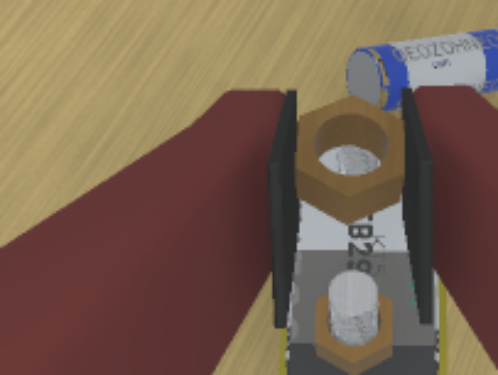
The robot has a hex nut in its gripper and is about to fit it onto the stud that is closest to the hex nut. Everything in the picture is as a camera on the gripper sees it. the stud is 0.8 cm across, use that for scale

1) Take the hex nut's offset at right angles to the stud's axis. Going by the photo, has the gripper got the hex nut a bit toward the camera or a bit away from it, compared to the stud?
A bit toward the camera, 1 mm.
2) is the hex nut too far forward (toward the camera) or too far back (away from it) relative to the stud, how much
too far forward, 1 mm
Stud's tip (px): (353, 292)
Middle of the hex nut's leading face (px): (348, 175)
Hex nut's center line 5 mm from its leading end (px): (350, 152)
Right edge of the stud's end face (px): (377, 291)
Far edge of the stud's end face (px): (352, 269)
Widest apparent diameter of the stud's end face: 49 px
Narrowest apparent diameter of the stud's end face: 45 px
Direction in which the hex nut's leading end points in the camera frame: [-0.04, 0.54, 0.84]
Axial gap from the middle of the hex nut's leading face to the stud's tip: 38 mm
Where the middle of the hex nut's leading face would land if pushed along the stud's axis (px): (353, 296)
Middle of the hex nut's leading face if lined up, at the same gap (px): (348, 170)
